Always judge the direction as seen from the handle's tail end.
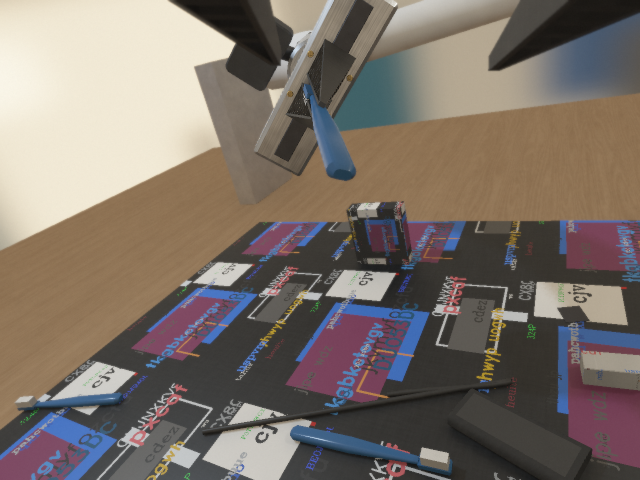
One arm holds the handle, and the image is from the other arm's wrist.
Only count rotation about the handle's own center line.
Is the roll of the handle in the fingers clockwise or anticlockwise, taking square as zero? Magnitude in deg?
Clockwise, 15 degrees
